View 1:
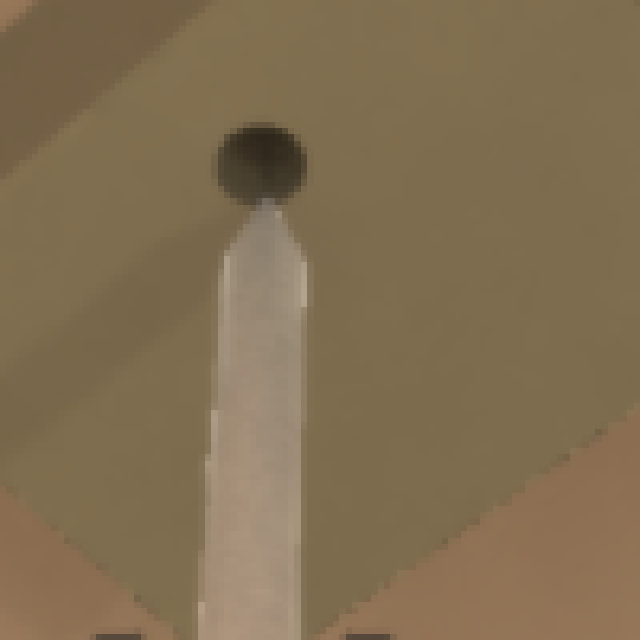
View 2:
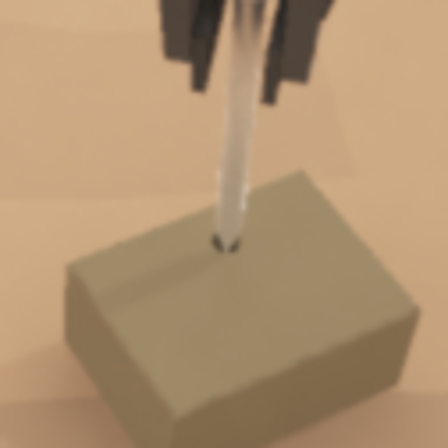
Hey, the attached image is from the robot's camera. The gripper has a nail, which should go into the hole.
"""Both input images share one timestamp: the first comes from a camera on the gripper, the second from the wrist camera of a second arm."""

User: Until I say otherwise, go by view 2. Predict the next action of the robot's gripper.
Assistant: Move the nail 2.1 mm away from the camera. Then push it straight in.
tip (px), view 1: (267,202)
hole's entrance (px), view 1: (260,166)
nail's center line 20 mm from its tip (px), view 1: (257,415)
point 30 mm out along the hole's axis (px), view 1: (263,483)
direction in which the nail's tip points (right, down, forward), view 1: [0.03, -0.66, 0.75]
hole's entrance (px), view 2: (226,241)
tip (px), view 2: (226,250)
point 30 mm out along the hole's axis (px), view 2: (245,107)
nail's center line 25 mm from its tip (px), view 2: (236,144)
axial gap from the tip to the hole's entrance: 0.2 mm
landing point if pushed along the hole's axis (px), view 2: (226,251)
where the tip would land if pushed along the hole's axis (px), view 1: (267,200)
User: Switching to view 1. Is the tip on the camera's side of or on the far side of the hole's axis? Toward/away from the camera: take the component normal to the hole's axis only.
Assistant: far side
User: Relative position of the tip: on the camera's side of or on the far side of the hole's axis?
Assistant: far side
